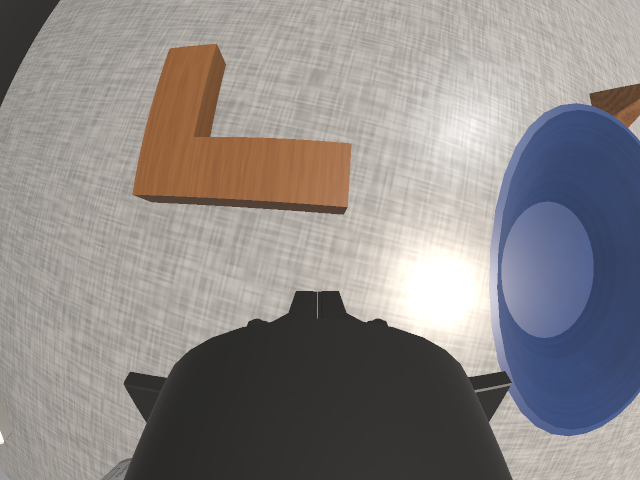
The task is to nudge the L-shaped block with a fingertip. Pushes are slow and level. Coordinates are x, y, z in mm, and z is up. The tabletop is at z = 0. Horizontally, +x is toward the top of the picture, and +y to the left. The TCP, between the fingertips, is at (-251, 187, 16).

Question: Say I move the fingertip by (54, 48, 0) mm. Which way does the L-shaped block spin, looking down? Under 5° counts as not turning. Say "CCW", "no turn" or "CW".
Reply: no turn
